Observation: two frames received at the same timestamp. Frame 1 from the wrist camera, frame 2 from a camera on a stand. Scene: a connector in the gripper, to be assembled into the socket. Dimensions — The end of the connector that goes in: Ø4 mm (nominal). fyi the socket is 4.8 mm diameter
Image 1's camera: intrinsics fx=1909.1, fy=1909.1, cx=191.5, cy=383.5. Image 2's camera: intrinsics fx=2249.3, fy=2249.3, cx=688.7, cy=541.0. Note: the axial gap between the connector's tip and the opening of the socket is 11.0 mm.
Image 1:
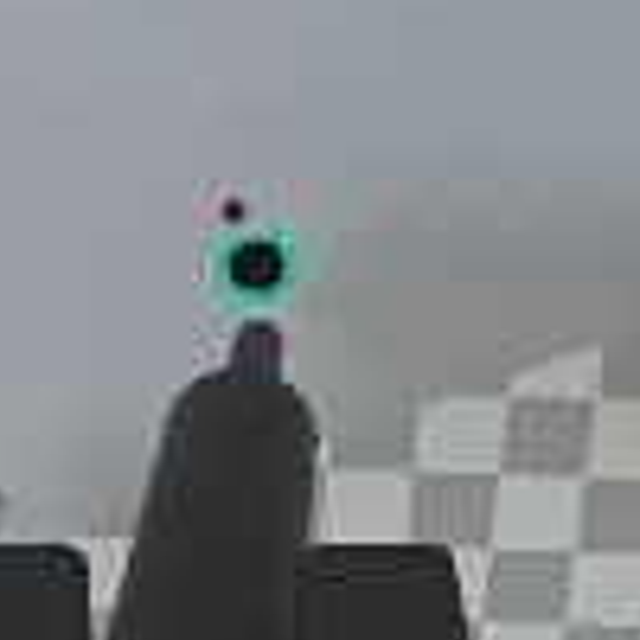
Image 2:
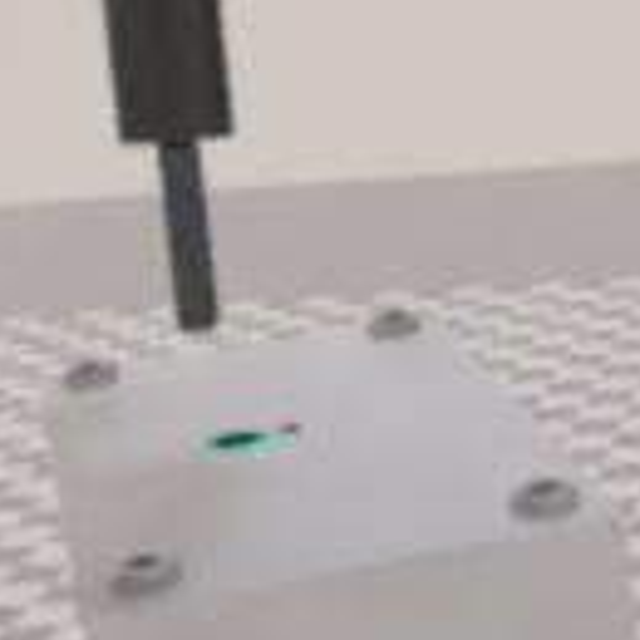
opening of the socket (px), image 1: (256, 266)
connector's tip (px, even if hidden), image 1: (259, 340)
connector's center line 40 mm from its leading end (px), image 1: (211, 598)
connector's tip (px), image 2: (199, 330)
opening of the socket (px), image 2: (236, 440)
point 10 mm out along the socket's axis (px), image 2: (219, 340)
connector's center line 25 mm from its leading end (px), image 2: (168, 62)
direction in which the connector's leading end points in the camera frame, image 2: [0.06, 0.97, 0.25]
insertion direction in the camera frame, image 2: [0.09, 0.94, 0.34]
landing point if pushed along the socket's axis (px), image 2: (217, 441)
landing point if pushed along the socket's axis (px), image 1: (254, 287)

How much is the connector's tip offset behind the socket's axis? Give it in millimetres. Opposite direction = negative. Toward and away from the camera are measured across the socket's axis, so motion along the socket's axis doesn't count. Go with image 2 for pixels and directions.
0.7

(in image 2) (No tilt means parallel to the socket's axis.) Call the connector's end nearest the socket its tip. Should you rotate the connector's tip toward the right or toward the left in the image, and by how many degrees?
Toward the right, 3°

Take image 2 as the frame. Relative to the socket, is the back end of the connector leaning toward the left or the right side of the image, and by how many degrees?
Toward the right side, 3 degrees

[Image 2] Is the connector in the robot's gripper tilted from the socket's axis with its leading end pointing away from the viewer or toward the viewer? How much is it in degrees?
toward, 5°

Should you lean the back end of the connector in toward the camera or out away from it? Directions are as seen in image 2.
toward

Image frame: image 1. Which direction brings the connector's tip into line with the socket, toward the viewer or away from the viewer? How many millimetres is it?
toward, 1.8 mm
